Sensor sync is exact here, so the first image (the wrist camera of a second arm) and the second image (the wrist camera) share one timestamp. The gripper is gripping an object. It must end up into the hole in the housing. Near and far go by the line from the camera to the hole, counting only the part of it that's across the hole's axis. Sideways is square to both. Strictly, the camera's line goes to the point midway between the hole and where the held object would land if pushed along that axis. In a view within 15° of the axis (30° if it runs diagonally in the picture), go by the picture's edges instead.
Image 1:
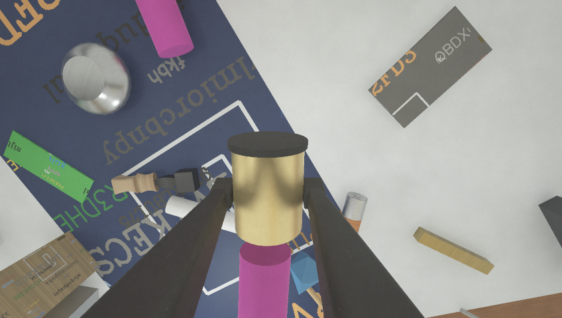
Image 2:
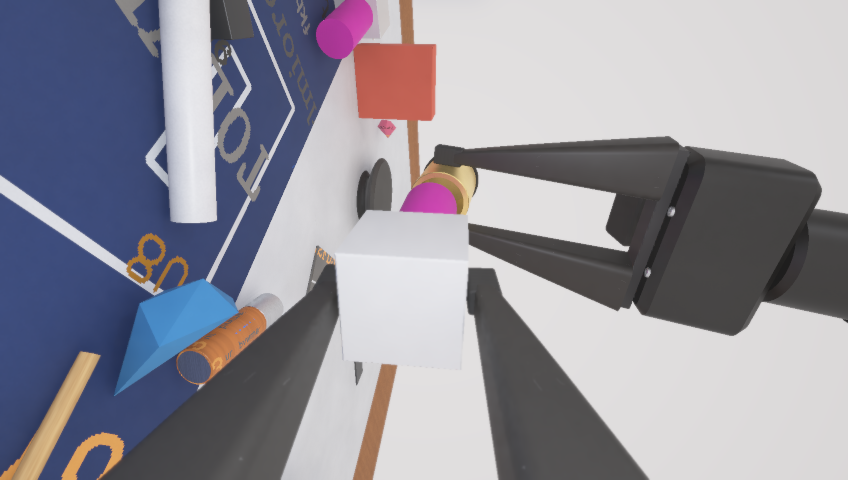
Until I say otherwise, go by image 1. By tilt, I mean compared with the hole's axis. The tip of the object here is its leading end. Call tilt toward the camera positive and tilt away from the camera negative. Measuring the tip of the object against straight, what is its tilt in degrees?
-5.9°
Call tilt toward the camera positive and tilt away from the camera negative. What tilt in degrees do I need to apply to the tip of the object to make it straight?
+5.9°
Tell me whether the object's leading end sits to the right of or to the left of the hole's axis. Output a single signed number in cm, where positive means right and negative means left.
-0.17
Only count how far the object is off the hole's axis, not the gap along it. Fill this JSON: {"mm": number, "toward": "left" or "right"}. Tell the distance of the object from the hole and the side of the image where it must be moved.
{"mm": 1.7, "toward": "right"}
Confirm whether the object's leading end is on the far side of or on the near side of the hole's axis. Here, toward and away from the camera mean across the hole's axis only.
far side
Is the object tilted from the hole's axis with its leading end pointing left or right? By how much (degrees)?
right, 3.1 degrees
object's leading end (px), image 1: (265, 250)
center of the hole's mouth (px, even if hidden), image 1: (268, 225)
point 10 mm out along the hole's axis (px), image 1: (268, 242)
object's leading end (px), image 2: (430, 208)
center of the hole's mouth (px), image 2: (438, 201)
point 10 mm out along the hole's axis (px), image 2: (435, 207)
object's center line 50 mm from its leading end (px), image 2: (419, 247)
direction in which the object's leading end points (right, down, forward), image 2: [0.10, -0.37, 0.92]
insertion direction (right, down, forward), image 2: [0.21, -0.40, 0.89]
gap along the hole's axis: 1.62 cm
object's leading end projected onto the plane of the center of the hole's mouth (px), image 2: (435, 198)
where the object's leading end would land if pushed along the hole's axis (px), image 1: (265, 223)
